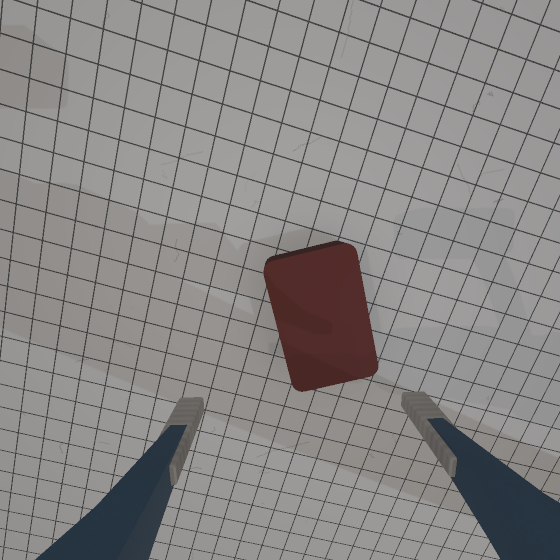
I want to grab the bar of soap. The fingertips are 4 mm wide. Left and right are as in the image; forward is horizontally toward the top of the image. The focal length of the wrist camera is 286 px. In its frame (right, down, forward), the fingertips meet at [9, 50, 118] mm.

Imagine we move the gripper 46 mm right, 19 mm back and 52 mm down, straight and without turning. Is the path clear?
No

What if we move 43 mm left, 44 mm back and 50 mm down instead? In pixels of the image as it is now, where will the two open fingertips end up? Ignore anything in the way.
[156, 418] and [289, 414]

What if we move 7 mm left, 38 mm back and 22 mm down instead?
[205, 444] and [363, 440]

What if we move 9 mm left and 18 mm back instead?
[184, 441] and [376, 436]

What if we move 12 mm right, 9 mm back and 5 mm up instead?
[232, 432] and [433, 426]

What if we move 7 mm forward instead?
[203, 388] and [402, 383]

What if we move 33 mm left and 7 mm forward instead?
[122, 390] and [322, 385]

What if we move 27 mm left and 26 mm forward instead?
[132, 344] and [339, 340]
